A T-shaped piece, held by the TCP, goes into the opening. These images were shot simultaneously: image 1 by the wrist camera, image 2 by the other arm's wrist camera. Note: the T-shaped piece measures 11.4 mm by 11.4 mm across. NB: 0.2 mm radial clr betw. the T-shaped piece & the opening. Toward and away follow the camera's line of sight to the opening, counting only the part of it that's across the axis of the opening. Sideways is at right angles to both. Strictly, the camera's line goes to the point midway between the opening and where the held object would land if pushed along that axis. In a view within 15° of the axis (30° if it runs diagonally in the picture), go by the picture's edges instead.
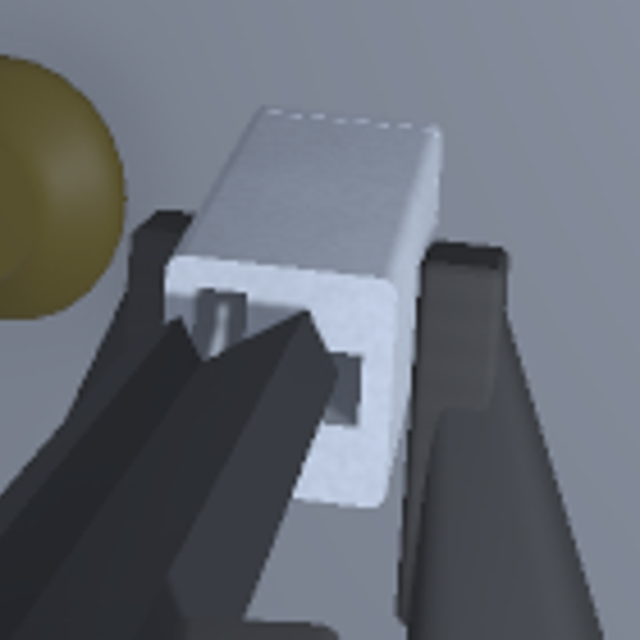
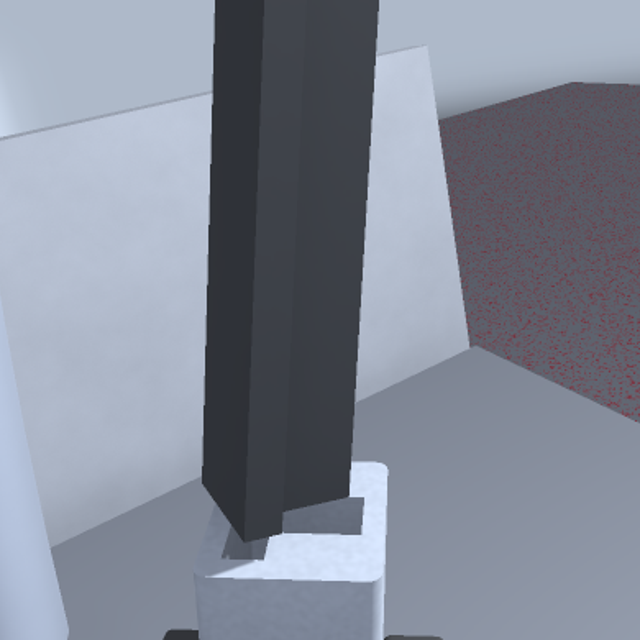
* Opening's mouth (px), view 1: (275, 381)
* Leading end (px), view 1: (248, 378)
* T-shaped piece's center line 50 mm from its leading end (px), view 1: (108, 623)
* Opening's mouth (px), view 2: (299, 513)
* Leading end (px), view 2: (282, 498)
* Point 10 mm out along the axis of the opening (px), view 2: (297, 421)
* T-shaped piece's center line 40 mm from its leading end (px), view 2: (302, 52)
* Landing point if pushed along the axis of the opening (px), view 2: (282, 509)
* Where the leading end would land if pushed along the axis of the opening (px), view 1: (252, 370)
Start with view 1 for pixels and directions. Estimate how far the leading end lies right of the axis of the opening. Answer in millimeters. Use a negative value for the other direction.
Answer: -1.7
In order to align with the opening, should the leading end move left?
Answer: No
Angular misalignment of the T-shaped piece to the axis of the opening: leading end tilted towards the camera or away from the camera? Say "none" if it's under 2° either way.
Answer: Away
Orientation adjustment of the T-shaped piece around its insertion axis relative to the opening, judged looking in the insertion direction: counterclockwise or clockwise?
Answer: clockwise
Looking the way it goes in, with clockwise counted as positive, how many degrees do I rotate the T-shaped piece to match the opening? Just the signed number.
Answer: +31
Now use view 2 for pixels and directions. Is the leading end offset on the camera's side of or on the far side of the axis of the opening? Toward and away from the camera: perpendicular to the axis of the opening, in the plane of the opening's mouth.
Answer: Far side
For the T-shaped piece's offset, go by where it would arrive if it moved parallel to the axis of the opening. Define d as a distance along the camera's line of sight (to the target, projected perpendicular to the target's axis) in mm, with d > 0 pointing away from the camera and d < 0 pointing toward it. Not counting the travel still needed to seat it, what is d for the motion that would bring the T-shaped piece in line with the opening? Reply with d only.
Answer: -0.8
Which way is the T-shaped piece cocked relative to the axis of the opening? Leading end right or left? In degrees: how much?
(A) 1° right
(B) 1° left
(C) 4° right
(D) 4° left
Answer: D
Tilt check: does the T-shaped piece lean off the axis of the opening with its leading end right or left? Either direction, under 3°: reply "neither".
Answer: Left
